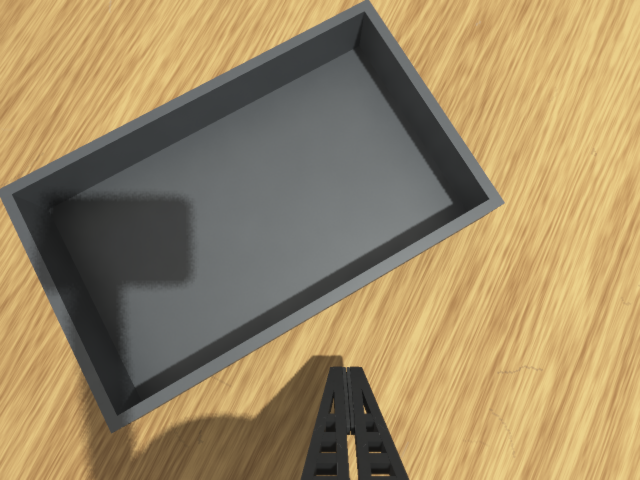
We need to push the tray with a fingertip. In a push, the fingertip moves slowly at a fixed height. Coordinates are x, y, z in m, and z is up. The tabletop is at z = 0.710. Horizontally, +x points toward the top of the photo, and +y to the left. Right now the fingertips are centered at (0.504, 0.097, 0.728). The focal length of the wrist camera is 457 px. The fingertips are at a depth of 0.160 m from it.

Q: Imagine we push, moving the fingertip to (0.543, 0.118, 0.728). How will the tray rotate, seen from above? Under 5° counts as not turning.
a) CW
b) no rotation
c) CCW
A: b
